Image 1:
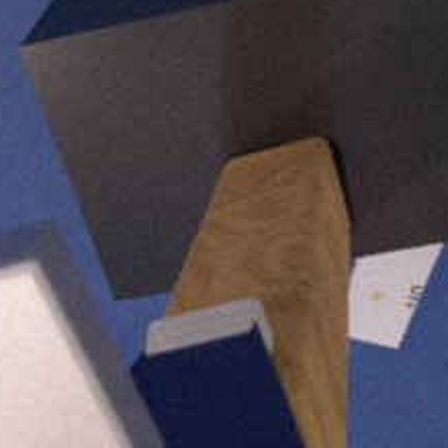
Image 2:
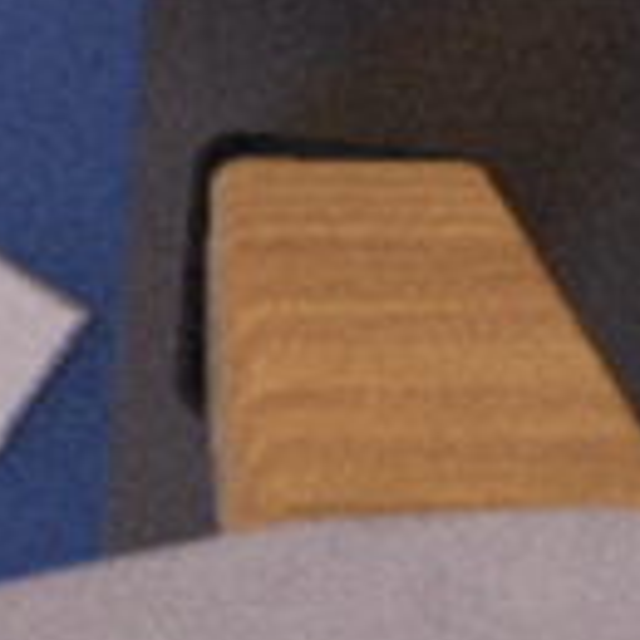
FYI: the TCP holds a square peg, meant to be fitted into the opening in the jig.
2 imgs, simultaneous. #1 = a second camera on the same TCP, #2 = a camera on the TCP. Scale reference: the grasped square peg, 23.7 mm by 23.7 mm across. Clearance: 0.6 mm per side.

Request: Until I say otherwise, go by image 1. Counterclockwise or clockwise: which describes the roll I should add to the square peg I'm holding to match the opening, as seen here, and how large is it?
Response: Clockwise, 4°.

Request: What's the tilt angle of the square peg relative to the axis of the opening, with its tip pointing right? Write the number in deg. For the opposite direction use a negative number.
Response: 4

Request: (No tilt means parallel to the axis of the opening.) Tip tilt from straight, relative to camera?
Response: 9° away from the camera.

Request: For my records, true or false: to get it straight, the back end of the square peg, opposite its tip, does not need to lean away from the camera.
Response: False
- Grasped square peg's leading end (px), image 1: (287, 198)
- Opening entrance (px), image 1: (290, 198)
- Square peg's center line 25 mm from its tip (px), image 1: (280, 239)
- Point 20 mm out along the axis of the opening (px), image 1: (290, 243)
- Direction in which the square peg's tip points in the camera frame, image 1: [0.09, -0.44, 0.89]
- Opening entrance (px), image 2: (337, 291)
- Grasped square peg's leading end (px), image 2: (350, 295)
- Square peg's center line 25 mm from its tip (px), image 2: (376, 384)
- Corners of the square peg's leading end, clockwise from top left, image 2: (211, 160), (491, 163), (481, 423), (208, 427)
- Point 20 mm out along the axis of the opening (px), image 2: (314, 362)
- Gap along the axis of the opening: 2.2 mm
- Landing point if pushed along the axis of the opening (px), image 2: (352, 288)
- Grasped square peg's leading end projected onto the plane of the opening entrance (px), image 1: (288, 193)
